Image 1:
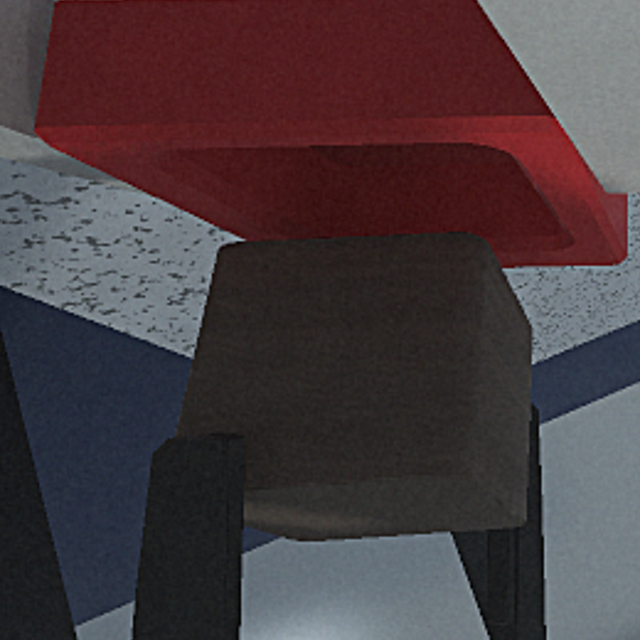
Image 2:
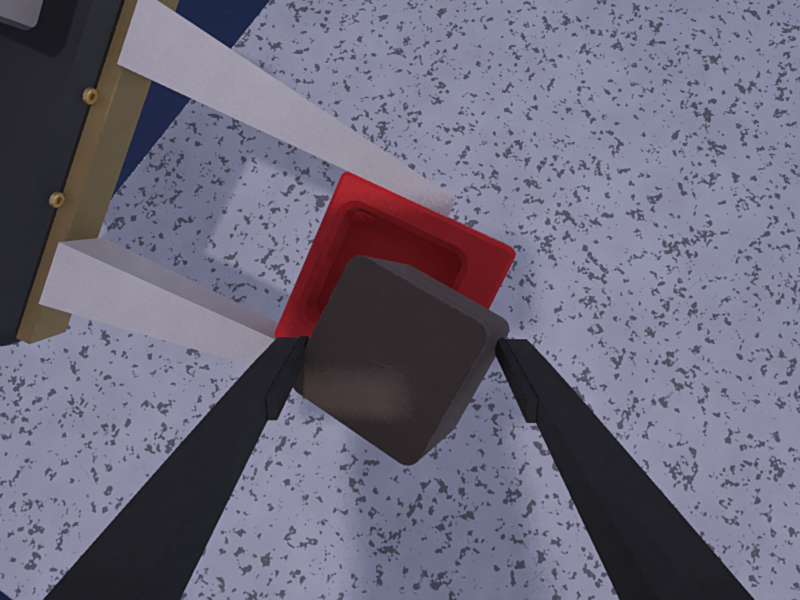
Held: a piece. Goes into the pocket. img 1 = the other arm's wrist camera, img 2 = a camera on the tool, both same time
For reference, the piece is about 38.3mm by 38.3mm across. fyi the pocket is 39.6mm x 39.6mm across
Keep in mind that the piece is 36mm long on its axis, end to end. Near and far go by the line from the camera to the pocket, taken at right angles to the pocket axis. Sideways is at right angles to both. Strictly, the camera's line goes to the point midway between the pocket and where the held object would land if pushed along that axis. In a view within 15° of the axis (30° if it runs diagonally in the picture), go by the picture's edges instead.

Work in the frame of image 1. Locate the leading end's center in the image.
x=396, y=294
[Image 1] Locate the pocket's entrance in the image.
x=397, y=210
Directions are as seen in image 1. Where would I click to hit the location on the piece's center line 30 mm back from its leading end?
x=374, y=474
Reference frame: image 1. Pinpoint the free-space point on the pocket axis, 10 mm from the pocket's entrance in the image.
x=393, y=278
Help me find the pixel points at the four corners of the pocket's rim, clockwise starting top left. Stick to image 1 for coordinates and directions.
x=153, y=156, x=495, y=148, x=567, y=247, x=329, y=253
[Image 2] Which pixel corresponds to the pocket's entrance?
x=379, y=288
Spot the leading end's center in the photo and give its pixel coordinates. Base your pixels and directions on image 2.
x=425, y=347
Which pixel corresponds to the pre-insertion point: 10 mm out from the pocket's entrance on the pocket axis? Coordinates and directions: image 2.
x=373, y=292
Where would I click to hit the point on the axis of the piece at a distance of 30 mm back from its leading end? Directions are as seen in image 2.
x=390, y=357
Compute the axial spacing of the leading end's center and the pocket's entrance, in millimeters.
7 mm
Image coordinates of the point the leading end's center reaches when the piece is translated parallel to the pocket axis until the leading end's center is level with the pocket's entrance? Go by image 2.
x=427, y=342
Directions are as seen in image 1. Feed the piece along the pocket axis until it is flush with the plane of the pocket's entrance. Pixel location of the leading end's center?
x=398, y=252
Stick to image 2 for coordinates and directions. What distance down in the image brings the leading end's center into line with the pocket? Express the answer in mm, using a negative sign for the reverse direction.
-16
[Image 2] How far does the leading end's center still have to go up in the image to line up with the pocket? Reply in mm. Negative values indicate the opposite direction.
16
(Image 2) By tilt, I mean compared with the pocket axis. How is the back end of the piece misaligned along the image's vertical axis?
Tilted up
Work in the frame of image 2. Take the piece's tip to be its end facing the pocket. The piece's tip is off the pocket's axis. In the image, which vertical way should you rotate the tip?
Up
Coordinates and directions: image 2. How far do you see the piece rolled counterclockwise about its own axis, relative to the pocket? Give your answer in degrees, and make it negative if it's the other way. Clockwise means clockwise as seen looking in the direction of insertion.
-2
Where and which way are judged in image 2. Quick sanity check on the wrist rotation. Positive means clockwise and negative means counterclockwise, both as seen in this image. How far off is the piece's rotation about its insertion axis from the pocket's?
2°
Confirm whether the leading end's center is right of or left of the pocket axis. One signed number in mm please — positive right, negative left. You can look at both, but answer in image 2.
15
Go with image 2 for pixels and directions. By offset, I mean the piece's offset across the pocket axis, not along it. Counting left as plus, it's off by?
-15 mm
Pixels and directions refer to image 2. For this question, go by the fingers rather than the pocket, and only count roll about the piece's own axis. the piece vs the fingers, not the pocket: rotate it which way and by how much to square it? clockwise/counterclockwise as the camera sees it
counterclockwise, 29°
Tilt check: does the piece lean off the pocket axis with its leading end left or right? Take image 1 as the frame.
right
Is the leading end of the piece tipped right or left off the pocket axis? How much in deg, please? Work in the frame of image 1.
right, 3°
